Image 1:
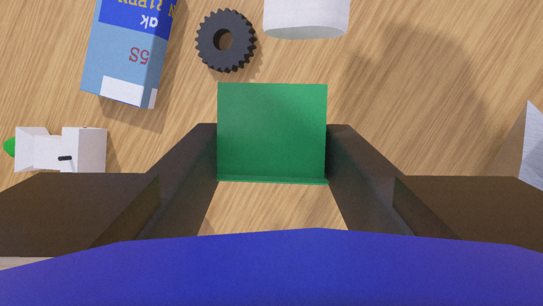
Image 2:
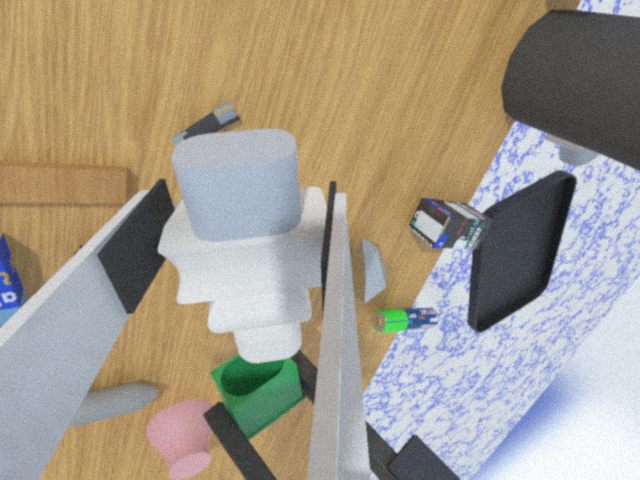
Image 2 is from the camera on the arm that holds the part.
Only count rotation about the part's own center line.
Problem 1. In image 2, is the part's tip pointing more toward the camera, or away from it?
away

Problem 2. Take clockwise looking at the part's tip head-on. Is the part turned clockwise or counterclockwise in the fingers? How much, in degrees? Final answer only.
clockwise, 13°
